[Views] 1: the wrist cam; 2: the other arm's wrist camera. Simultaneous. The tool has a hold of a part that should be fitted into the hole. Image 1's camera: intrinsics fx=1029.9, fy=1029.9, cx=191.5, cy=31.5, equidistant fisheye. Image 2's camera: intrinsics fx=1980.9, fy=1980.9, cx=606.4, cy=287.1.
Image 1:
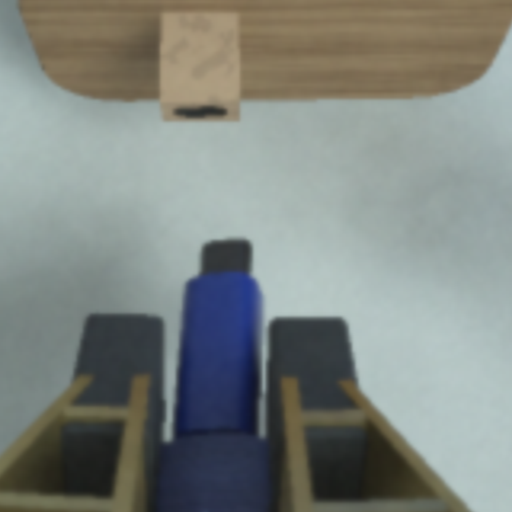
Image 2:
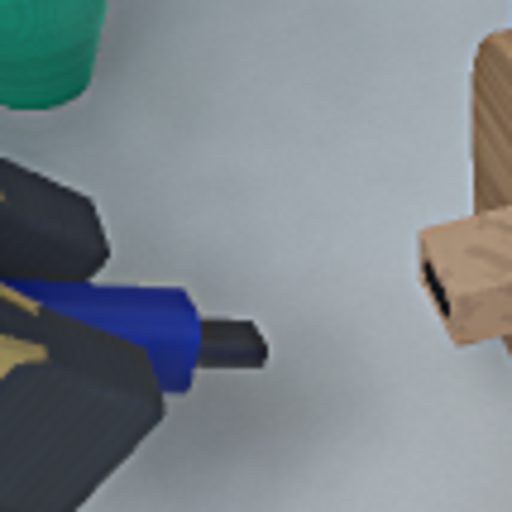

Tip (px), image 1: x=226, y=246
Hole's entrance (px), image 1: x=200, y=112
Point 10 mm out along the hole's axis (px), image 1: x=199, y=180
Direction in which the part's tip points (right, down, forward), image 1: [0.07, -0.66, 0.74]
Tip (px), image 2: x=256, y=344
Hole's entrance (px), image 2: x=436, y=288
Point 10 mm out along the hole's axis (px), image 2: x=344, y=313
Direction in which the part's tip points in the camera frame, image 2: [0.86, 0.05, 0.51]
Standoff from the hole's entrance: 20.1 mm
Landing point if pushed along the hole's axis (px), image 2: x=449, y=292
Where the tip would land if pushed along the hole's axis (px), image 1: x=226, y=104
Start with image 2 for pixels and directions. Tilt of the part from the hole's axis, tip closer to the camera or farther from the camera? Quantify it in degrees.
13 deg farther
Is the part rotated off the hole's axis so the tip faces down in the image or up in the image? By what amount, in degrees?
16 deg down
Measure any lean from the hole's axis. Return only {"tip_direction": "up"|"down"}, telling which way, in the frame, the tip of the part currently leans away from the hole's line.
{"tip_direction": "down"}
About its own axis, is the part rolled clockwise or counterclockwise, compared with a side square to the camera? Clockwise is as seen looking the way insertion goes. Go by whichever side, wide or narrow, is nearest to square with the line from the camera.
Clockwise
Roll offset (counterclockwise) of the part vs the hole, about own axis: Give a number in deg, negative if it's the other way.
14
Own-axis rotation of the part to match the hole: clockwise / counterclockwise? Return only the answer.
Clockwise
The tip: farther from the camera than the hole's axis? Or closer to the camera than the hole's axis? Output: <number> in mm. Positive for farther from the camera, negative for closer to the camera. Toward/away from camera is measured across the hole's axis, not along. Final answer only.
-4.5
